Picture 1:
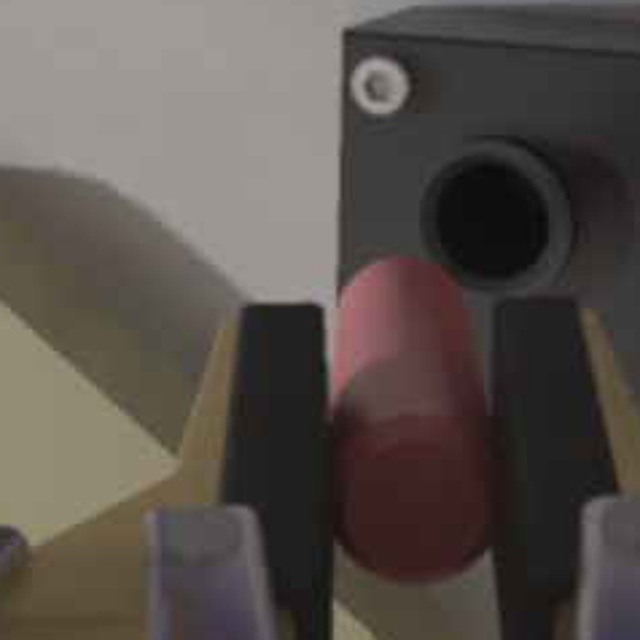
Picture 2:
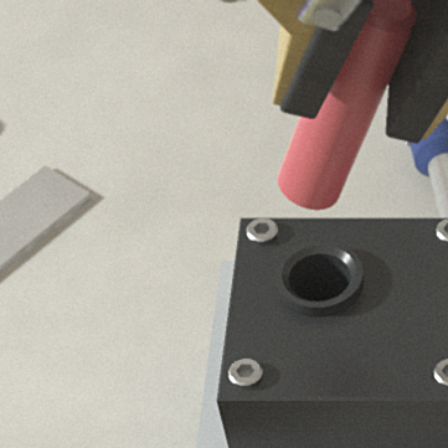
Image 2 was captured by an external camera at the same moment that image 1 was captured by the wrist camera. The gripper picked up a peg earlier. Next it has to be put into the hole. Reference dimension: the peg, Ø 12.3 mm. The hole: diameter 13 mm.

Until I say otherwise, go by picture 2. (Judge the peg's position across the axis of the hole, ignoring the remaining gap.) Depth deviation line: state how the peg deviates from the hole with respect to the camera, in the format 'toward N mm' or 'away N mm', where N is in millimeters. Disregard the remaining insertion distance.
toward 2.6 mm
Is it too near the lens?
Yes
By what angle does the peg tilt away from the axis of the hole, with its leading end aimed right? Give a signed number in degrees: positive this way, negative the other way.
-21
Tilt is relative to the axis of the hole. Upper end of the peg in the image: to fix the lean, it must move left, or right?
left
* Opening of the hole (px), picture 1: (488, 224)
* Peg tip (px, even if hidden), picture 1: (402, 317)
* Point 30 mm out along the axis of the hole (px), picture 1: (393, 296)
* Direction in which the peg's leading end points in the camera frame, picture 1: [0.01, -0.22, 0.98]
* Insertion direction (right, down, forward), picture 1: [0.36, -0.22, 0.91]
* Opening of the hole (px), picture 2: (319, 273)
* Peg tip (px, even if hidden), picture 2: (307, 190)
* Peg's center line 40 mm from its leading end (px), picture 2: (370, 33)
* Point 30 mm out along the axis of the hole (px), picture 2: (306, 172)
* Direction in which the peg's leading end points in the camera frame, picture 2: [-0.36, 0.58, 0.73]
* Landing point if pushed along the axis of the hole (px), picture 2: (319, 283)
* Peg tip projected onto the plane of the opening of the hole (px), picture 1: (488, 248)
